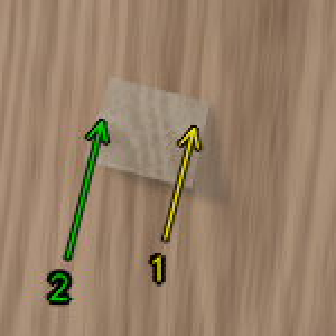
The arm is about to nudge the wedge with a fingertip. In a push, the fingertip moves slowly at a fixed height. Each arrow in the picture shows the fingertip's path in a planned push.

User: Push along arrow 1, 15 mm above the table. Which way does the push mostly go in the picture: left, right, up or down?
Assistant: up

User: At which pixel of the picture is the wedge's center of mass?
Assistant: (146, 141)

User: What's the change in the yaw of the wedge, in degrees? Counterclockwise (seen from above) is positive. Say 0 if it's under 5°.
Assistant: 45
